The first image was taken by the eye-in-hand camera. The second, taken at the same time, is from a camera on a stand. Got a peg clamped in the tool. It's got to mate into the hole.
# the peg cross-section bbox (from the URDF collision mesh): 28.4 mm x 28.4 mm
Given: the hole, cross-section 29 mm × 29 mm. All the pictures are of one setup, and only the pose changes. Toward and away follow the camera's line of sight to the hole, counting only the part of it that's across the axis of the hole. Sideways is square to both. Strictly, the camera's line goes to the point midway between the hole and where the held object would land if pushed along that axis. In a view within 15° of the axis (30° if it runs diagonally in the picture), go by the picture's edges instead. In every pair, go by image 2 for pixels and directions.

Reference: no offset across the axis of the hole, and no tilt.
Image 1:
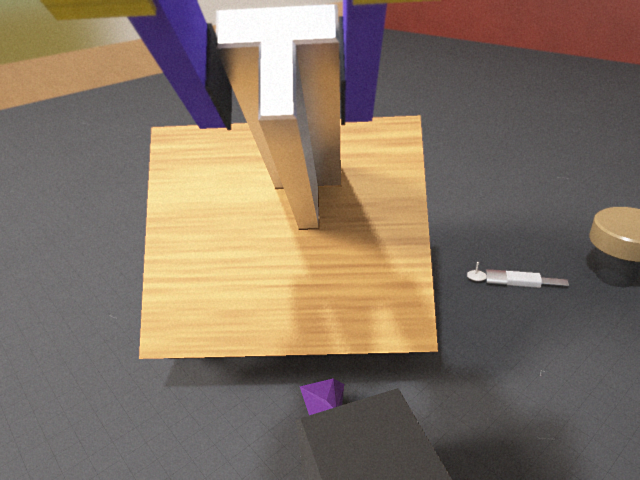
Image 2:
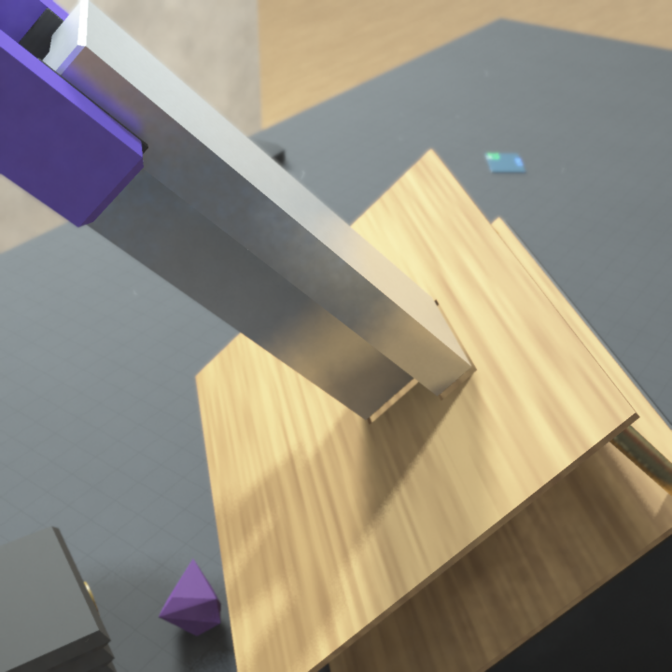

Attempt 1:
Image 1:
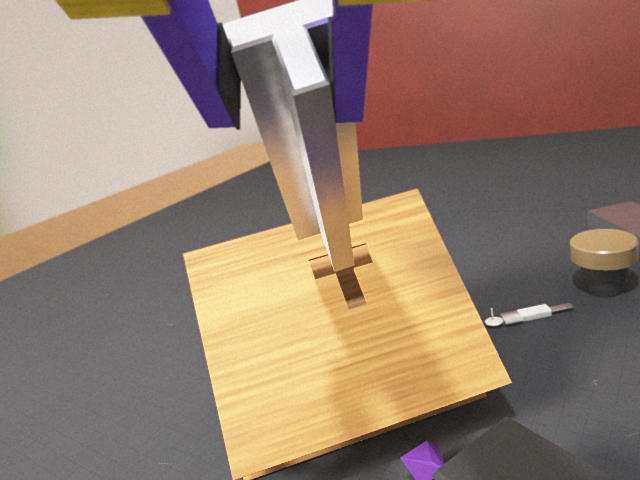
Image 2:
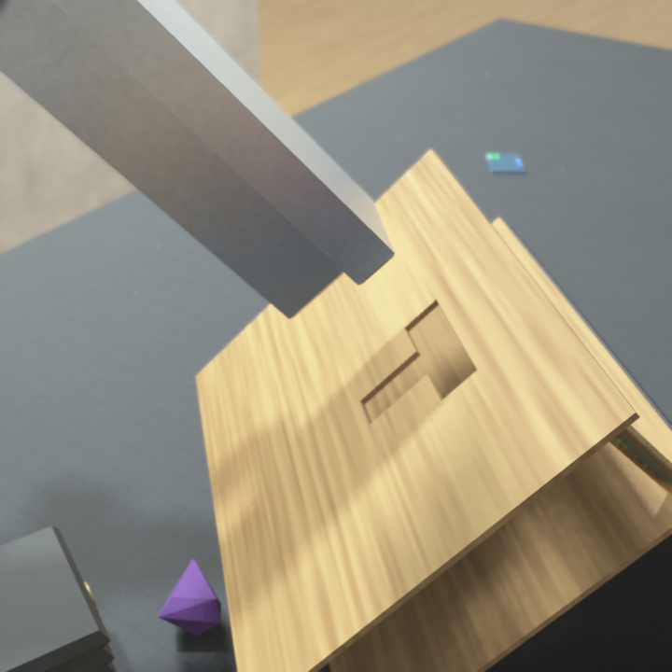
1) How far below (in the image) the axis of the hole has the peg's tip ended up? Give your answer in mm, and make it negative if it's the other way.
-7.9
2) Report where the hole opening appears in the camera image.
(409, 373)
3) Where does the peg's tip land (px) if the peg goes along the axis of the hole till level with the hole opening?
(423, 341)
